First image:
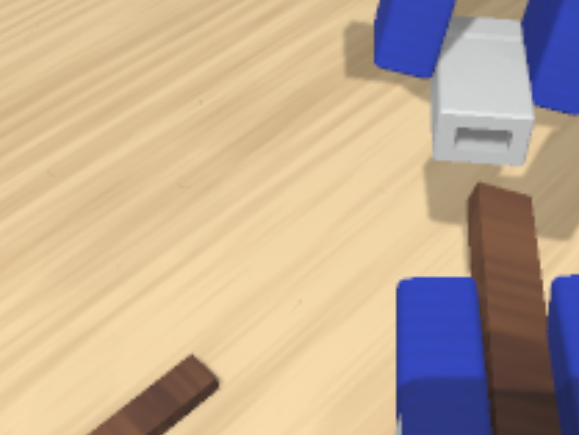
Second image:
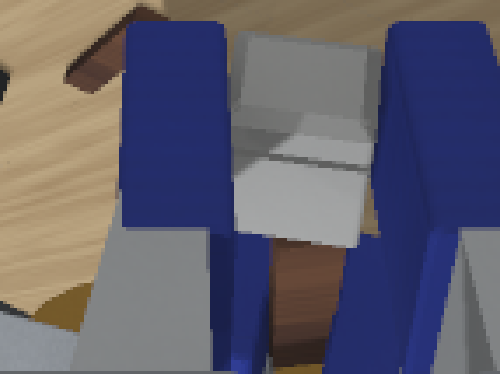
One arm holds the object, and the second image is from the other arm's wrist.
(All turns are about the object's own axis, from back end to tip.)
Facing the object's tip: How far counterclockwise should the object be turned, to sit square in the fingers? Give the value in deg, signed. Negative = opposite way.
-22

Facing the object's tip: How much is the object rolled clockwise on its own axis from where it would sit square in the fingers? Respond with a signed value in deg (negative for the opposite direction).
-22
